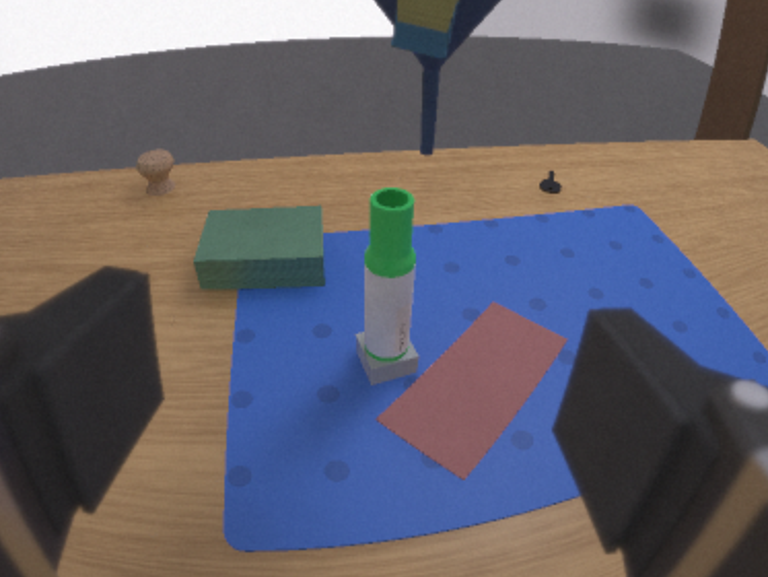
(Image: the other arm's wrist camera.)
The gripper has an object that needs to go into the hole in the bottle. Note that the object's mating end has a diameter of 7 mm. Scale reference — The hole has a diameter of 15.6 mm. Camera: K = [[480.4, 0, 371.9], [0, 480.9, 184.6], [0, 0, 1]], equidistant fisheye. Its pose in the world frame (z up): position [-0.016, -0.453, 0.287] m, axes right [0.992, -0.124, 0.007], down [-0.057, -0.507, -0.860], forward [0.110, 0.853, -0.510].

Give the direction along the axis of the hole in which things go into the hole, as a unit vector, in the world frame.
[0.00, 0.00, -1.00]
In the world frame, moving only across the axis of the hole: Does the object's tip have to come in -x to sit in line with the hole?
yes
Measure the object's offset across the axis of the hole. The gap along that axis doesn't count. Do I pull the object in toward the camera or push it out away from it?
Push it out away from the camera, 3.0 mm.
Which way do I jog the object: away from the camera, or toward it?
away
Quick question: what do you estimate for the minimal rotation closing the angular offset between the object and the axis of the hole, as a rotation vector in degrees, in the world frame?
[-2, 1, 0]
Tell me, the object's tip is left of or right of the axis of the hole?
right
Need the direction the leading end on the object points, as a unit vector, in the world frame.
[0.01, 0.03, -1.00]
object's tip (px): (426, 152)
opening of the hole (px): (392, 198)
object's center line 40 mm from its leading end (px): (431, 63)
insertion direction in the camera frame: [-0.01, 0.86, 0.51]
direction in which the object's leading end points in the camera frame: [0.00, 0.85, 0.53]
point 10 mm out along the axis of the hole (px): (392, 179)
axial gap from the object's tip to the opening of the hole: 26.2 mm
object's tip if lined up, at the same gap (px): (393, 147)
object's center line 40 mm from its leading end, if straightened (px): (432, 62)
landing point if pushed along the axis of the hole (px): (423, 203)
